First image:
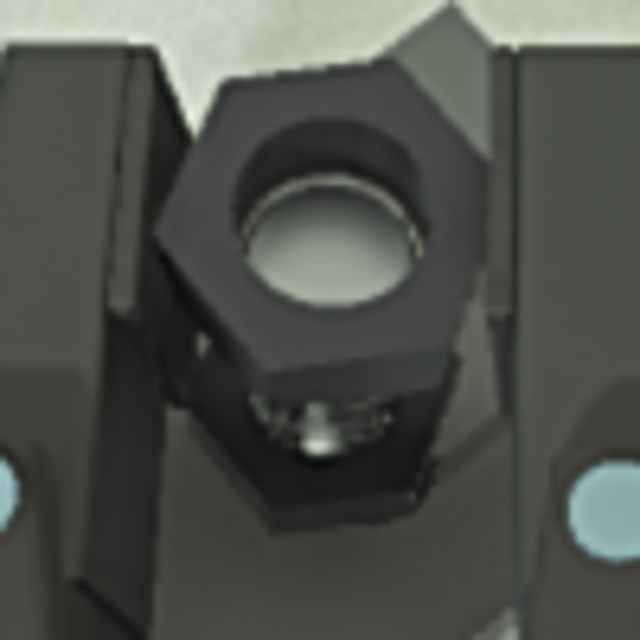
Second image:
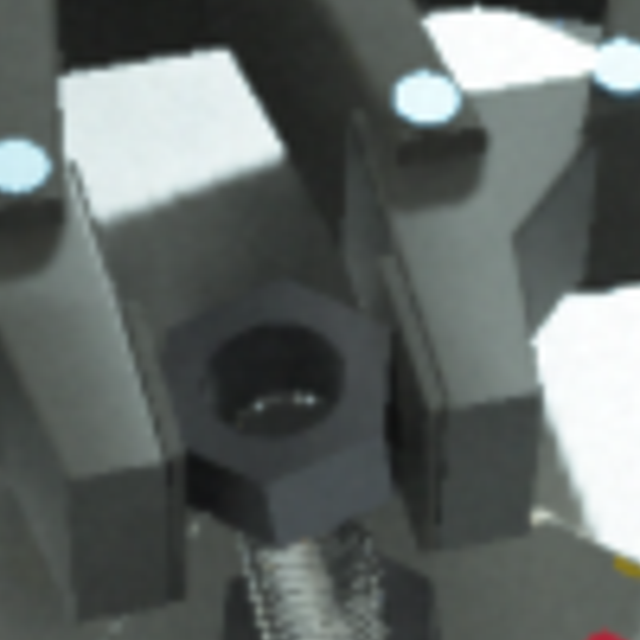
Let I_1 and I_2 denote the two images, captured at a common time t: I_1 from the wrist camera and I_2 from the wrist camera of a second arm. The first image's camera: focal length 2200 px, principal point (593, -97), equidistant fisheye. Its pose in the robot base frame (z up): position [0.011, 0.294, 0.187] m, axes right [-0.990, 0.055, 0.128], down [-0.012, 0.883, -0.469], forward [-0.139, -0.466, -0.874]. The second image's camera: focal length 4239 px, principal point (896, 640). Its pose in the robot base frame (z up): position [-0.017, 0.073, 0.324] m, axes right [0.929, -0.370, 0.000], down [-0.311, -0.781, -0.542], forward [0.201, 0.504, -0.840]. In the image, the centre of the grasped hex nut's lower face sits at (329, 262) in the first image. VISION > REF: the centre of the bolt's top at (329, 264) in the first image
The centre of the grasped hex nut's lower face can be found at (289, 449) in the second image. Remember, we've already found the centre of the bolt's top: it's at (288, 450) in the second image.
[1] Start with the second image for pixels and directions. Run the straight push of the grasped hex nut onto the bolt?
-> Yes. It's lined up and straight, so slide it straight on.
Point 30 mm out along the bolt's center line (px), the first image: (342, 37)
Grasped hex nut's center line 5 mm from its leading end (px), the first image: (330, 232)
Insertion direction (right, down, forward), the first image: [-0.13, 0.47, 0.87]
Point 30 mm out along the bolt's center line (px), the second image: (234, 190)
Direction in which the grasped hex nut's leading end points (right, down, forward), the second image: [0.00, 0.54, 0.84]
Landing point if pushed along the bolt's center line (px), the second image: (289, 450)
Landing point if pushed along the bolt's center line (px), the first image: (329, 263)
